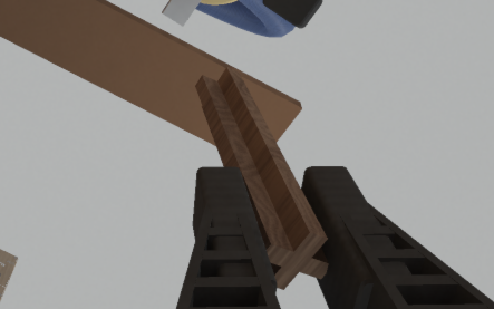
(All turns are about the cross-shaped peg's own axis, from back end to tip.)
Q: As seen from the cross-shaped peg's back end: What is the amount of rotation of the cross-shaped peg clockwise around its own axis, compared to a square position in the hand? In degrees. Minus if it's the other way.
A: 26.2
